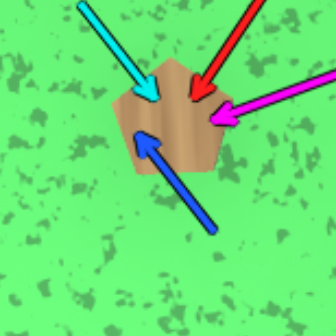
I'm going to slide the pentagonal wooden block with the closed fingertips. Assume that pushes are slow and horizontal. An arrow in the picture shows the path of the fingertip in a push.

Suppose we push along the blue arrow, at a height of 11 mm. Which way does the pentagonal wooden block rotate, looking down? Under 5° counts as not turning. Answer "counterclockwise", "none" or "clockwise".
clockwise
